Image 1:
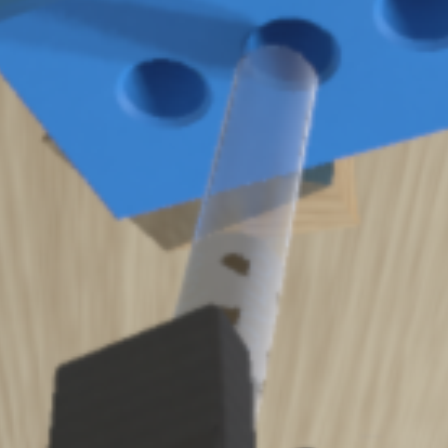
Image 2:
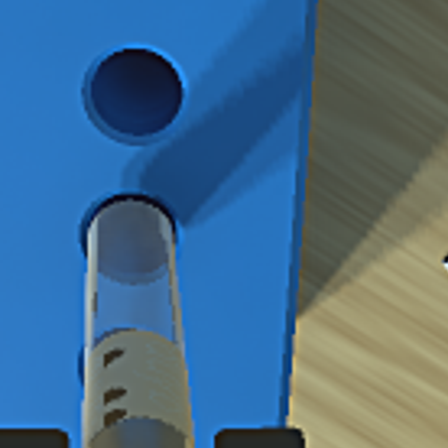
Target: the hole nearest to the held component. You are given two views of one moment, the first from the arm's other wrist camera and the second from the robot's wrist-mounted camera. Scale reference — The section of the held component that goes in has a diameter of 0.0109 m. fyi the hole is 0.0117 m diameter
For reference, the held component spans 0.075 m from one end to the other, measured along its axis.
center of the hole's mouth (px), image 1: (290, 55)
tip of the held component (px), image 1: (276, 76)
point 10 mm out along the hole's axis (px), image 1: (286, 107)
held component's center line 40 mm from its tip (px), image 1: (231, 285)
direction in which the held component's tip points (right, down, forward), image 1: [0.18, -0.60, 0.78]
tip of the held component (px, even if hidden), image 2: (130, 237)
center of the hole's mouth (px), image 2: (131, 237)
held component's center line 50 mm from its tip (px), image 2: (138, 436)
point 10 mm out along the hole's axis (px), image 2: (121, 269)
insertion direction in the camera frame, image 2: [0.14, -0.34, 0.93]
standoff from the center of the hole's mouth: 3.7 mm
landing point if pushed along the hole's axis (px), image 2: (134, 225)
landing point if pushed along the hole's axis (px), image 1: (278, 57)
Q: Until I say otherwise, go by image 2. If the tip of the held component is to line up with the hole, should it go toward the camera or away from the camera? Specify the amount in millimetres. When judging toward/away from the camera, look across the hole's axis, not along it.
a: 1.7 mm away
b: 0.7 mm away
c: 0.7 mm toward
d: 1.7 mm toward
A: a
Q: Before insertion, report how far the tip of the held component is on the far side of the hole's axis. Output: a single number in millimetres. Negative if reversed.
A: -1.7
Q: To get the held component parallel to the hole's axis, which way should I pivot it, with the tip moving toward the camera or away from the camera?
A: toward
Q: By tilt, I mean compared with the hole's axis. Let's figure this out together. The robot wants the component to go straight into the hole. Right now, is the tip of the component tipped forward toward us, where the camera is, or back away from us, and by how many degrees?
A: Back away from us, 2 degrees.
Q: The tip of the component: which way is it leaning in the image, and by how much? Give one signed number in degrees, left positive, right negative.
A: 8°
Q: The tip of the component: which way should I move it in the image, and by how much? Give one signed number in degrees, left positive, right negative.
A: -8°
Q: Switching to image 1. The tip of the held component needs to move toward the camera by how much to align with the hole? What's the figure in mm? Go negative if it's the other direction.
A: 0.6
